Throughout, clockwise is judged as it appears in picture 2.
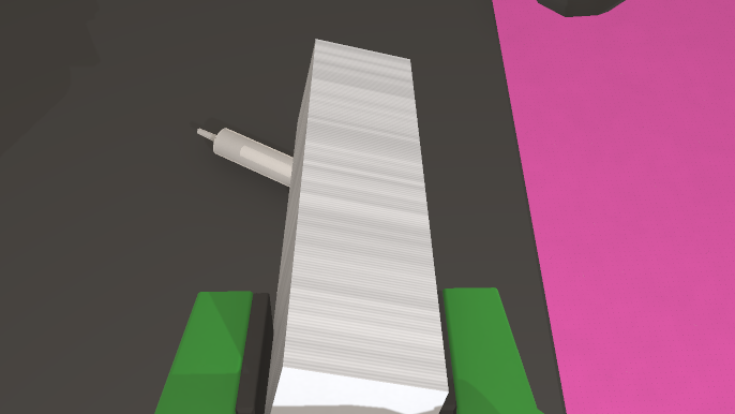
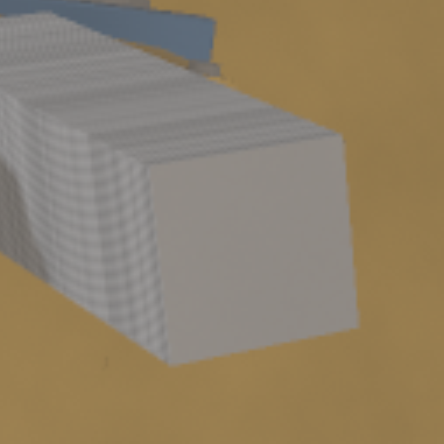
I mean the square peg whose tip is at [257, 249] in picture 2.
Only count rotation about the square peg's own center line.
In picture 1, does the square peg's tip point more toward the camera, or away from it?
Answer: Away
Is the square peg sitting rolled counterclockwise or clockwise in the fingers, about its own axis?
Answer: Counterclockwise
